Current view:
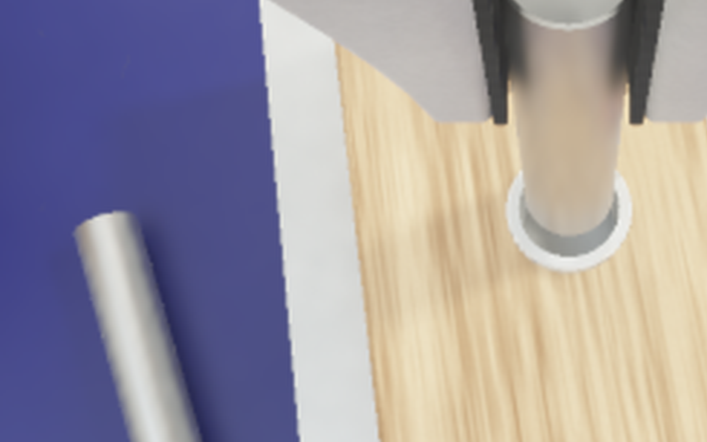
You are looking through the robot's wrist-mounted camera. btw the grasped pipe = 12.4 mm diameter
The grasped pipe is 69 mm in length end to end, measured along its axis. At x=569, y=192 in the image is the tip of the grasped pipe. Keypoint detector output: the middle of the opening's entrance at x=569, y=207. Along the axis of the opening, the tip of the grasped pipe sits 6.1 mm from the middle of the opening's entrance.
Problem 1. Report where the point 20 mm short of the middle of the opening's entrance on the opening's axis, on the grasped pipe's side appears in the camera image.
x=569, y=165

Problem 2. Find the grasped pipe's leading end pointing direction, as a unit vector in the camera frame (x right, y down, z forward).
[0.00, 0.35, 0.94]

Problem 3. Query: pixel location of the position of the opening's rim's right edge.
x=619, y=207

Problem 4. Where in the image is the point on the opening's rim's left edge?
x=518, y=207

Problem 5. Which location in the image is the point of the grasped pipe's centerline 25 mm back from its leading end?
x=568, y=133

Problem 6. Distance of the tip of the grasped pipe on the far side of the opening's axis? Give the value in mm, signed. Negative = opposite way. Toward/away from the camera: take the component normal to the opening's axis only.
1

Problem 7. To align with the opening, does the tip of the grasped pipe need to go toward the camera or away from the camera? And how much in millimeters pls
1 mm toward

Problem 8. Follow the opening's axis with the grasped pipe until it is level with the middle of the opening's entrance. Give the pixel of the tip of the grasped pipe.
x=569, y=204

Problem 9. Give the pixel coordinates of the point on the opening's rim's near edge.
x=569, y=257

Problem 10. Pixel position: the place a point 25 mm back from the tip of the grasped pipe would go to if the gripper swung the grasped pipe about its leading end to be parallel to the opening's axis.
x=569, y=133

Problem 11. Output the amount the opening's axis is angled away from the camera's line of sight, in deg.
16

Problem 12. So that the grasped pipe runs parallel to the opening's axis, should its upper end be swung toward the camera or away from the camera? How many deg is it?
0°

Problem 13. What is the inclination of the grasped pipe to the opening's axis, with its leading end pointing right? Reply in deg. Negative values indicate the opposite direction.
0

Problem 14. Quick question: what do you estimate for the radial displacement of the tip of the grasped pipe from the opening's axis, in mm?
1
